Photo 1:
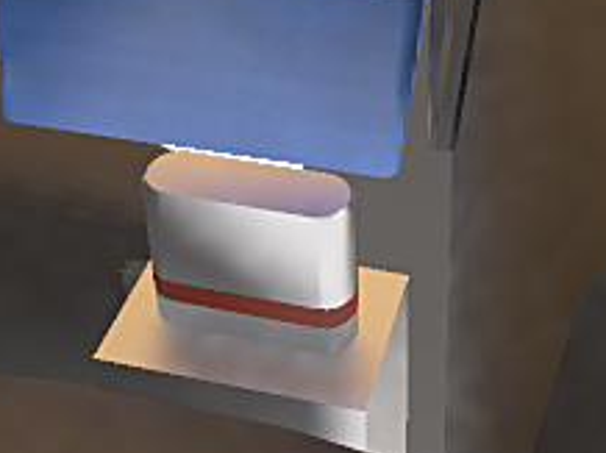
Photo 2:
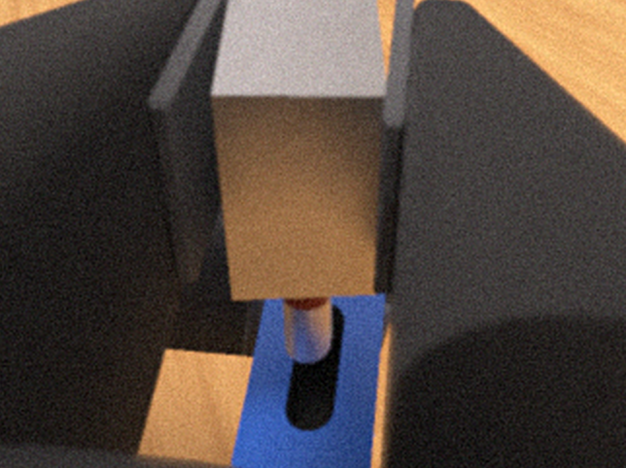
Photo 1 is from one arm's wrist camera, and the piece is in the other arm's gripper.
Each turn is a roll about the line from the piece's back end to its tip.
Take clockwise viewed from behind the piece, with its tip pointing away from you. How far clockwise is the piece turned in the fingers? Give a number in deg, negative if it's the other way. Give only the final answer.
-7

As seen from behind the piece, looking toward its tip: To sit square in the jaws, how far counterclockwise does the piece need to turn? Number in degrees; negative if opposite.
-7

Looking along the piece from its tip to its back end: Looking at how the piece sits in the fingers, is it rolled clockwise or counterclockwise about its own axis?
clockwise
